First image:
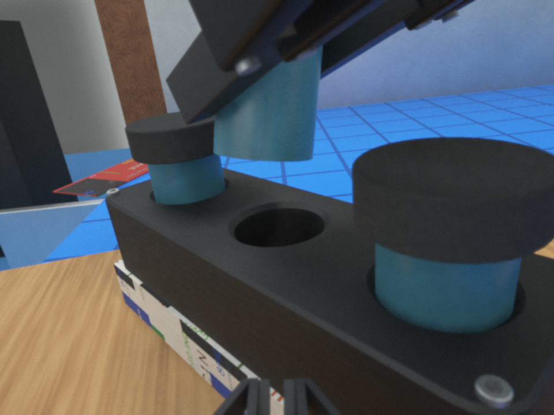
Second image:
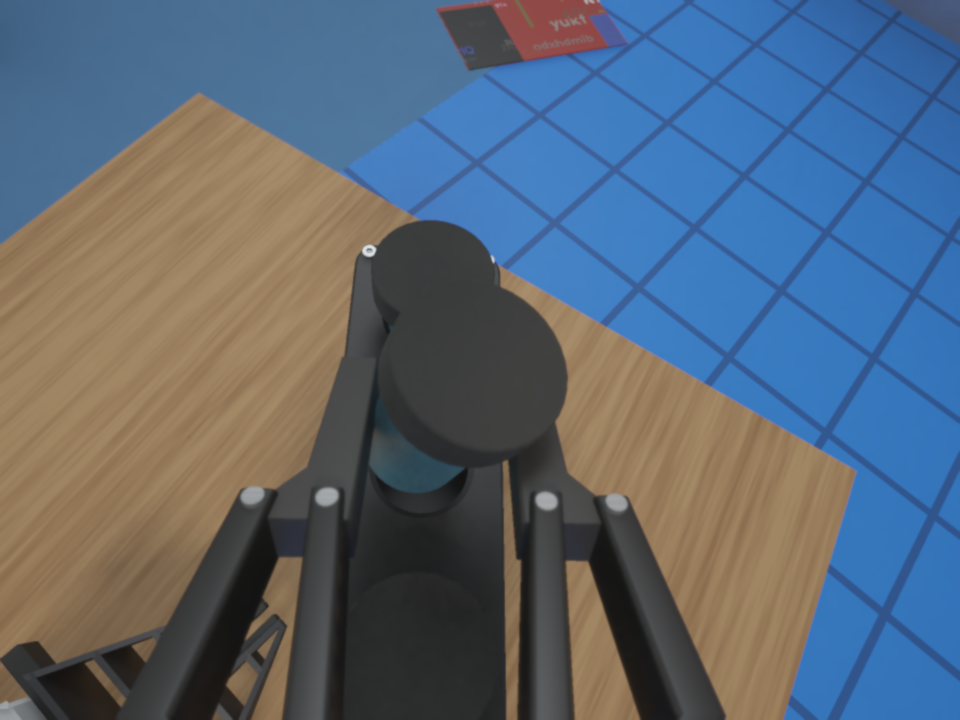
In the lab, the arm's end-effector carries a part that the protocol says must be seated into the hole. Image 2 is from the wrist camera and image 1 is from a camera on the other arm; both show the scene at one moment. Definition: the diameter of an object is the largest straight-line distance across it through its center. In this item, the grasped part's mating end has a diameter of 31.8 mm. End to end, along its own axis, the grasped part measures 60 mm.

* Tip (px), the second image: (414, 441)
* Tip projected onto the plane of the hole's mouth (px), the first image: (271, 225)

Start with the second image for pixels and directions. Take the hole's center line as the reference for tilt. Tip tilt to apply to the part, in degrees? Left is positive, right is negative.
-13°

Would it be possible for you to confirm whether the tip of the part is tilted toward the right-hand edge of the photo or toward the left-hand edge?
It is tilted toward the left-hand edge.
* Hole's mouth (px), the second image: (422, 464)
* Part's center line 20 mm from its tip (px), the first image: (267, 89)
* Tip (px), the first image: (263, 154)
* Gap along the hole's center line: 25.5 mm
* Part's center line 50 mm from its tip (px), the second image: (469, 376)
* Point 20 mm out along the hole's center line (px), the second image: (424, 446)
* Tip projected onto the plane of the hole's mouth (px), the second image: (412, 464)
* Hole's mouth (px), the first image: (278, 221)
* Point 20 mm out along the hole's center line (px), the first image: (272, 167)

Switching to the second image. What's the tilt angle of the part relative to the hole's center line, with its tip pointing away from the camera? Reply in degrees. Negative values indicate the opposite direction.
-1

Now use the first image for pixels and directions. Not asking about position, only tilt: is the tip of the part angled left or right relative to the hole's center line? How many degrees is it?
Left, 10°

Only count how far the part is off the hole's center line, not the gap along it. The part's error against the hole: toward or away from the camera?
Toward
